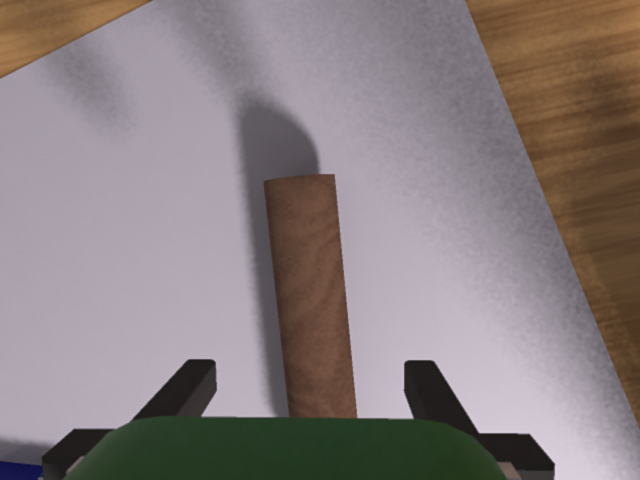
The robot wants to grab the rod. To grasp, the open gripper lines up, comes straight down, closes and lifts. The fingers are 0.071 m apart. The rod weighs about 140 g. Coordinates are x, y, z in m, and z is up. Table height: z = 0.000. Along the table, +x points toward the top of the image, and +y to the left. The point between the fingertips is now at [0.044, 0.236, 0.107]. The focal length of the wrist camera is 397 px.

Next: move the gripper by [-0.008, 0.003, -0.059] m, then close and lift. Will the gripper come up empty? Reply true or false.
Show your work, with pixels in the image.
Open fingertips: [243, 342] and [377, 342]
Their height above the table: 0.049 m
Way in: clear.
Between the pads: nothing. They close 0.007 m short of it.
Answer: true

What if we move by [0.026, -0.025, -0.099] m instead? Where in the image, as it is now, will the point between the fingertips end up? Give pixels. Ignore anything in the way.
[359, 266]

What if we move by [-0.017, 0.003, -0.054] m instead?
[310, 361]

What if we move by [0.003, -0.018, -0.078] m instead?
[349, 312]

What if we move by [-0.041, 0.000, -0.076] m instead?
[317, 386]

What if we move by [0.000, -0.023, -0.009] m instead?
[368, 367]

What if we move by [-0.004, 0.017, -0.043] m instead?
[281, 346]

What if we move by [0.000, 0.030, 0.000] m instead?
[231, 375]

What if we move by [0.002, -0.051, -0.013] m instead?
[435, 359]
